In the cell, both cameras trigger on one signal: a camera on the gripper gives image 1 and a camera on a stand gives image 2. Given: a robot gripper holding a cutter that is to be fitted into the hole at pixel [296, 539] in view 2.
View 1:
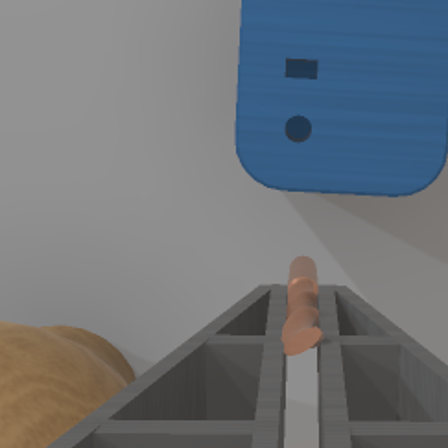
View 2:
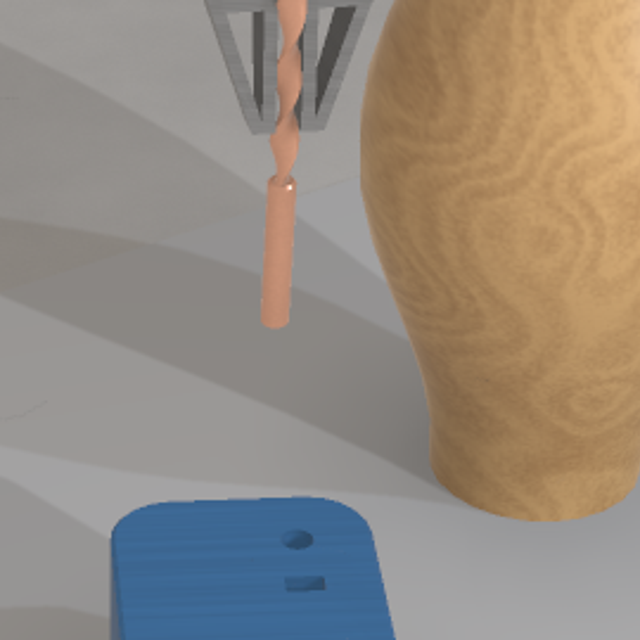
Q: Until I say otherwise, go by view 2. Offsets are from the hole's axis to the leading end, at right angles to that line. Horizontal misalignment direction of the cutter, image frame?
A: left
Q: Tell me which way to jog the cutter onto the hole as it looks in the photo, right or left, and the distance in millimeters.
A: Right, 5.5 millimeters
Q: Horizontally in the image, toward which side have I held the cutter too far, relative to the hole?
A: The left.
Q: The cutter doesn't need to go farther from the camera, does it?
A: No, it doesn't.
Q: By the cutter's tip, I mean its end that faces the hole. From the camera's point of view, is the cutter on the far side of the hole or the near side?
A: The far side
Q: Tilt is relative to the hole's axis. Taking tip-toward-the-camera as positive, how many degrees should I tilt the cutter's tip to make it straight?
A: 4 degrees
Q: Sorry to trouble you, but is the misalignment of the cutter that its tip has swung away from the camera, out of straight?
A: Yes
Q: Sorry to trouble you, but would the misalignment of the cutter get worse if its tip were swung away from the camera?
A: Yes
